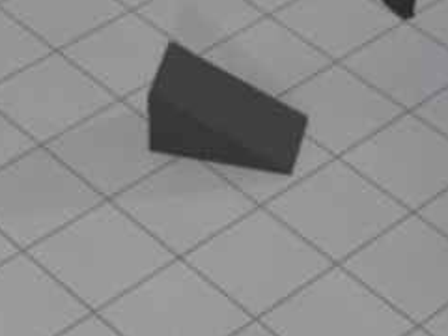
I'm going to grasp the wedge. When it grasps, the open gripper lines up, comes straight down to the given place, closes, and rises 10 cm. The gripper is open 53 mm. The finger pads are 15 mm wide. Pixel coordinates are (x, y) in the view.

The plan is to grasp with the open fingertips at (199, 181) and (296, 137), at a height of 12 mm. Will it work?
No.
